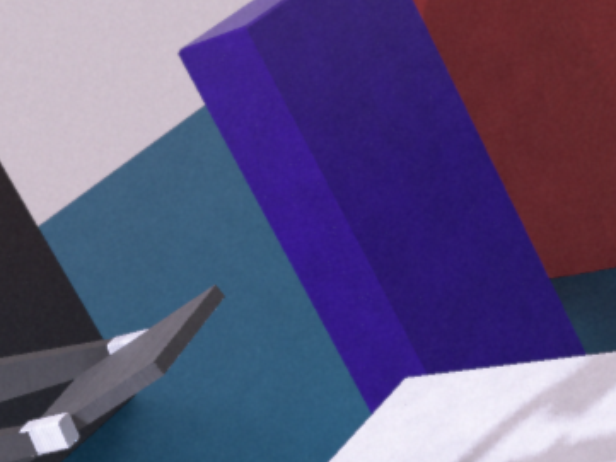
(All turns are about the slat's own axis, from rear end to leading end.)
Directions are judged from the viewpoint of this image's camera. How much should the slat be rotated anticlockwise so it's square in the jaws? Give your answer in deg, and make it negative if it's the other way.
-3
